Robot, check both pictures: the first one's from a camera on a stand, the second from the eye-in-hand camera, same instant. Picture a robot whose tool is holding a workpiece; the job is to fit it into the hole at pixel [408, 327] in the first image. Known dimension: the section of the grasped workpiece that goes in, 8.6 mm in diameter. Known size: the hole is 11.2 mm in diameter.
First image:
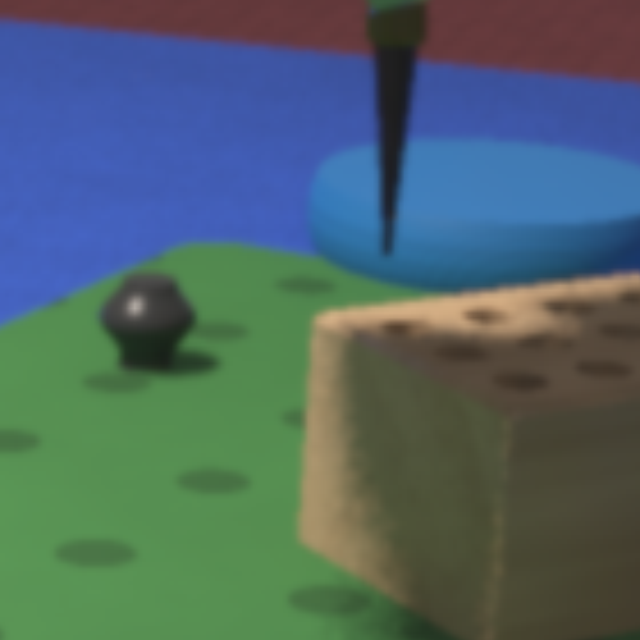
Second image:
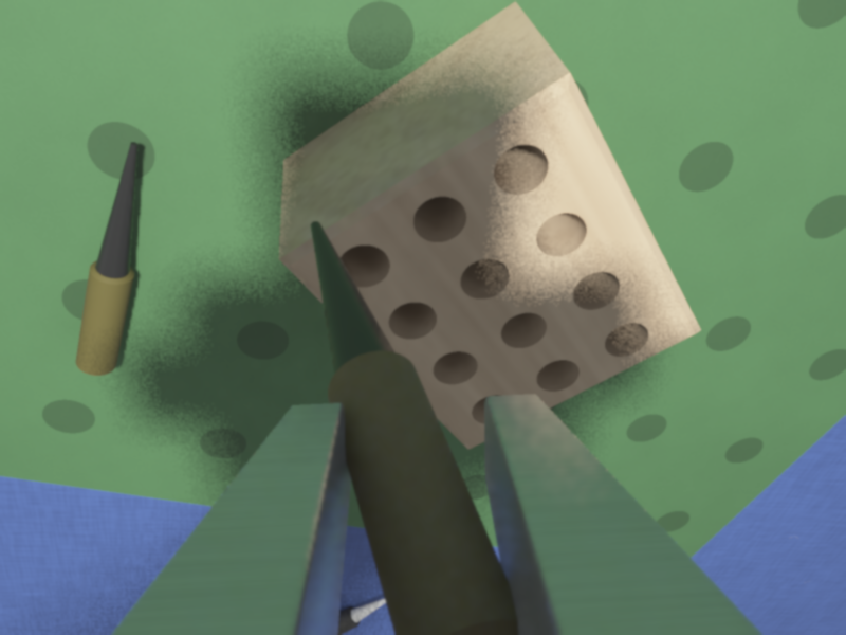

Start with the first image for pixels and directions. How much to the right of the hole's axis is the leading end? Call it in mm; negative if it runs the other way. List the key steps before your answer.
Leading end at [387, 255], hole at [408, 327]
Gap along the axis ≈ 24.7 mm
Pushed straight in, it lands at [378, 387]
Its miss has a component of 26.3 px to the left
Scale that way ≈ 5.28 px/mm
Offset = 26.3 / 5.28 = 5.0 mm
Final answer: -5.0

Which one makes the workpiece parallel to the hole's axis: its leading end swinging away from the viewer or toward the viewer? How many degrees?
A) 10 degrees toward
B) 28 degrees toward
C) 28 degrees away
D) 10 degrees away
D

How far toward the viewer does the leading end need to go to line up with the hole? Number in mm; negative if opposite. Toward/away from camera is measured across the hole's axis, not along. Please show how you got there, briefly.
The first image: leading end at [387, 255], hole at [408, 327]
The second image: leading end at [315, 225], hole at [521, 170]
Let g be the gap along the axis, d the offset away from the first image's camera, and s the offset to the right in the first image
s ≈ -5.0 mm
In the first image it looks 12.7 mm out along the axis: 0.96 g + 0.27 d = 12.7
In the second image it looks -33.4 mm across the axis (right is positive): 0.88 d - 0.48 s = -33.4
Solving: g = 24.7 mm, d = -40.7 mm
Final answer: -40.7

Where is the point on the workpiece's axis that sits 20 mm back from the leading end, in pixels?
[391, 145]

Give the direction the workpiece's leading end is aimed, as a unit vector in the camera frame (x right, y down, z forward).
[-0.04, 1.00, -0.06]

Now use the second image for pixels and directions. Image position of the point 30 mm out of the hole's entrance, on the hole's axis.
[562, 254]

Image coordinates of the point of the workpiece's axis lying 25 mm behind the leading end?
[348, 316]

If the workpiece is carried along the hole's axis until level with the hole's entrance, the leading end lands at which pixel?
[314, 155]

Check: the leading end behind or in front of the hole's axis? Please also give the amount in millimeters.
in front, 14.9 mm

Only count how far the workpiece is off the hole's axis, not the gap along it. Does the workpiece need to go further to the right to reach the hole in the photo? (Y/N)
Y
